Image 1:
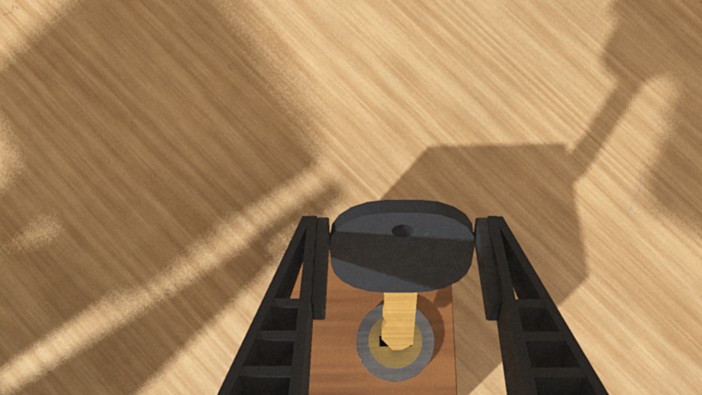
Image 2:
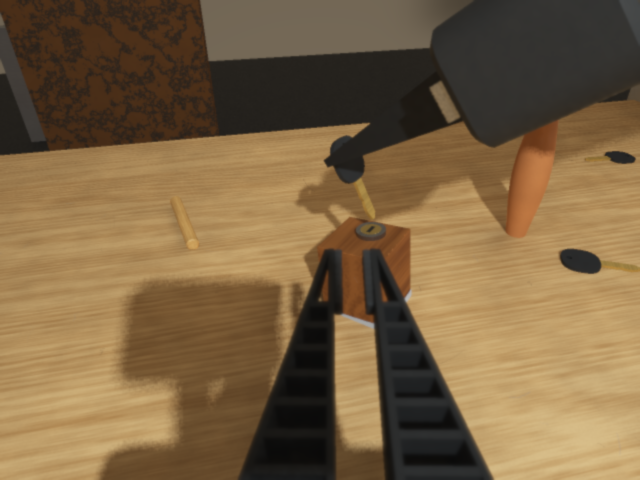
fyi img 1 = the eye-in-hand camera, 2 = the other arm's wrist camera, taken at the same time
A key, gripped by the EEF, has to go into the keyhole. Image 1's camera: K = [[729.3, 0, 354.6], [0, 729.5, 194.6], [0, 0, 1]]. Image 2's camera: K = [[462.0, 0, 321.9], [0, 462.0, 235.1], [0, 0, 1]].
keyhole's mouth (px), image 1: (395,340)
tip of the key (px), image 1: (396,346)
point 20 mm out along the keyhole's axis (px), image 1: (398,332)
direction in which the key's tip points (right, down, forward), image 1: [0.02, 0.62, 0.78]
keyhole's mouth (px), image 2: (370,229)
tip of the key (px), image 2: (373,218)
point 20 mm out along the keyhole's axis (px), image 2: (369,201)
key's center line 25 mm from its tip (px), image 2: (357,182)
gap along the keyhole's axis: 8.1 mm
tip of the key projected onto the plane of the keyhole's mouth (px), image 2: (373,229)
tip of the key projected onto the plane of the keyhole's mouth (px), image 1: (395,349)
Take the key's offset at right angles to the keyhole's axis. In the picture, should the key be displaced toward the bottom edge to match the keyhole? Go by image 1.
No
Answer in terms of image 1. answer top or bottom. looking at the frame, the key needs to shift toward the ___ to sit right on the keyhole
top
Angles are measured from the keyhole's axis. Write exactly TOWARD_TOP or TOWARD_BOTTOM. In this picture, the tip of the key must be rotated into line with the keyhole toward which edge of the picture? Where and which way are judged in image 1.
TOWARD_TOP
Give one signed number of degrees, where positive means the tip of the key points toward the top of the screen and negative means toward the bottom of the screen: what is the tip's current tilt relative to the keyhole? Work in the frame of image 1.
-22
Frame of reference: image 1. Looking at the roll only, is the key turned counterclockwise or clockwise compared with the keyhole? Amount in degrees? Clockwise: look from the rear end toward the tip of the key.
1° clockwise
